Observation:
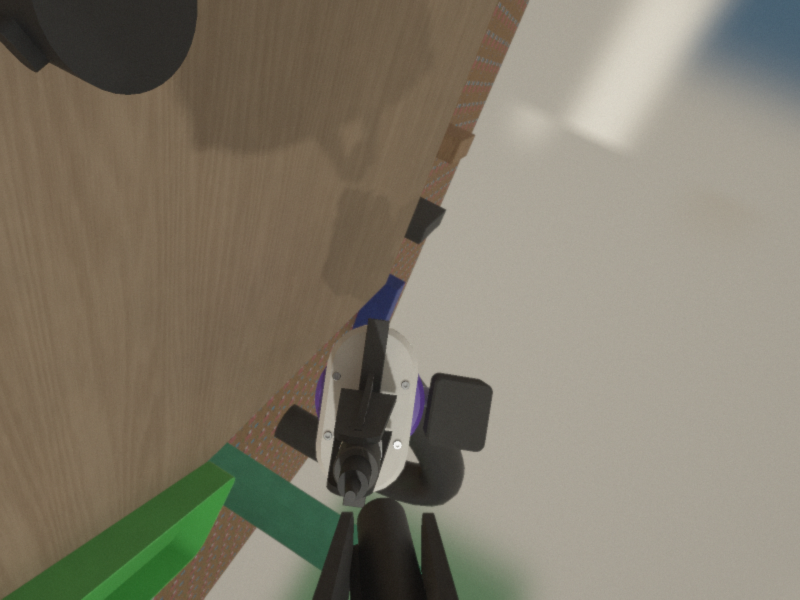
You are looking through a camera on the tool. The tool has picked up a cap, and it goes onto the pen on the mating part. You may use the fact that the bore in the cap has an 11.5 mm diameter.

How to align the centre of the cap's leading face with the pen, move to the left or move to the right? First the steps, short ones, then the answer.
Leading end at x=381, y=519, pen at x=350, y=496
Gap along the axis ≈ 12.2 mm
Pushed straight on, it lands at x=382, y=499
Its miss has a component of 32.5 px to the right
Scale that way ≈ 3.31 px/mm
Offset = 32.5 / 3.31 = 9.8 mm
Answer: left
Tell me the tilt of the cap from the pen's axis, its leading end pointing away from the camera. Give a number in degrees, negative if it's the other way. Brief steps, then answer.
Leading end at x=381, y=519
20 mm back along its center line: x=390, y=577
If it were straight, that would be at x=379, y=564
The difference has a component of 12.1 px further from the camera
At about 4.56 px/mm, that's 12.1 / 4.56 = 2.7 mm
Its tail end leans asin(2.7 / 20) = 8° that way, so its leading end points nearer to the camera
Answer: -8
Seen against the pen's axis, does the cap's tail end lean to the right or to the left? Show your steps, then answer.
Leading end at x=381, y=519
20 mm back along its center line: x=390, y=577
If it were straight, that would be at x=379, y=564
The difference has a component of 13.5 px to the right
At about 4.46 px/mm, that's 13.5 / 4.46 = 3.0 mm
Its tail end leans asin(3.0 / 20) = 9° that way, so its leading end points to the left
Answer: right
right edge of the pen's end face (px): x=355, y=497
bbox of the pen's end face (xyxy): [344, 491, 355, 502]
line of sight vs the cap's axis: 35 deg
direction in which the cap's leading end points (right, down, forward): [-0.15, -0.12, 0.98]
